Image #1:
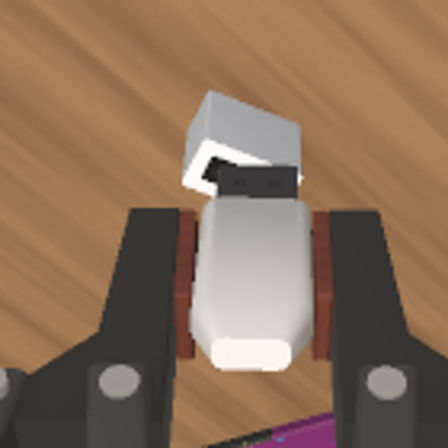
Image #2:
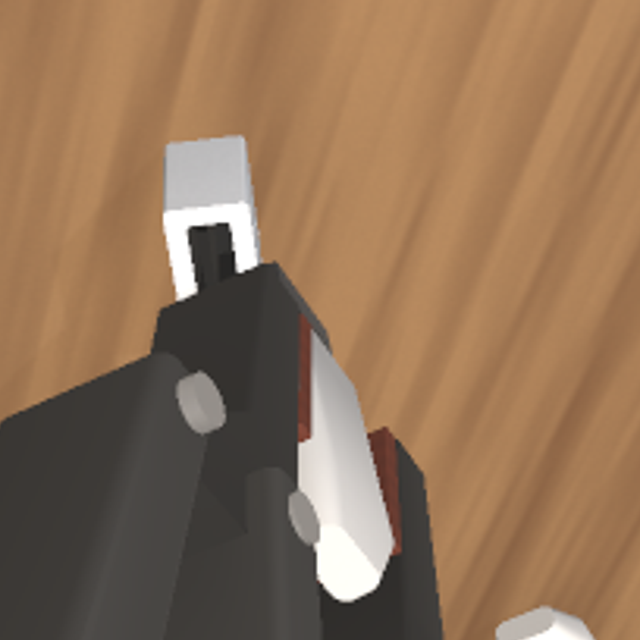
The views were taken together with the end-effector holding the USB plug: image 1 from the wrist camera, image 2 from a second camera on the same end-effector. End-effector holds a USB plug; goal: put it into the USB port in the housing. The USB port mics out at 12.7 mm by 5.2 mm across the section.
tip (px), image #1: (258, 176)
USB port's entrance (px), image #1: (241, 180)
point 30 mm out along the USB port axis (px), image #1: (237, 302)
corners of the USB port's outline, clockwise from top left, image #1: (212, 154), (283, 181), (270, 204), (199, 178)
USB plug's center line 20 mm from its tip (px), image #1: (255, 250)
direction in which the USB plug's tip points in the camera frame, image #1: [0.01, -0.51, 0.86]
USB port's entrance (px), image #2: (215, 268)
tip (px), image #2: (285, 305)
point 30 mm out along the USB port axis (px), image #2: (219, 436)
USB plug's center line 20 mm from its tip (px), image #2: (307, 412)
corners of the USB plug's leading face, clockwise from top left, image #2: (240, 278), (275, 258), (327, 331), (294, 349)
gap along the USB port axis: 0.96 cm
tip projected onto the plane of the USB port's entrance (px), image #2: (281, 256)
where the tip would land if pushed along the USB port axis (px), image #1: (258, 142)
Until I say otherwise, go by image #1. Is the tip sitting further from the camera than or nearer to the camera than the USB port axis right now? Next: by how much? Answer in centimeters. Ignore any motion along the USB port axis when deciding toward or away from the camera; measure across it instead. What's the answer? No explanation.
0.76 cm nearer
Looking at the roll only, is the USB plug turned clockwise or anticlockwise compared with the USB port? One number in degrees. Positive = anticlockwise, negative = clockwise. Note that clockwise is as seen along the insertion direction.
24.0
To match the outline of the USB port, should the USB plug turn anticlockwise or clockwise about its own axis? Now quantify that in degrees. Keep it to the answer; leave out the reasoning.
24.0 degrees clockwise
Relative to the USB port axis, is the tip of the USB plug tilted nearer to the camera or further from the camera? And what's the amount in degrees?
4.7 degrees further
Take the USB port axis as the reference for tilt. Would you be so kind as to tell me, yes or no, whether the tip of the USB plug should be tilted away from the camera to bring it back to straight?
No
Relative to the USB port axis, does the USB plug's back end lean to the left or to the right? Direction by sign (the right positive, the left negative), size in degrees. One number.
-0.7
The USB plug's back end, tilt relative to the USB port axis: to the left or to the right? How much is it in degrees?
0.7 degrees left
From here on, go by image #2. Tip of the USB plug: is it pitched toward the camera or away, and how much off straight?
Away, 2.8°
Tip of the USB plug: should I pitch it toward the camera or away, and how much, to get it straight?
Toward, 2.8°
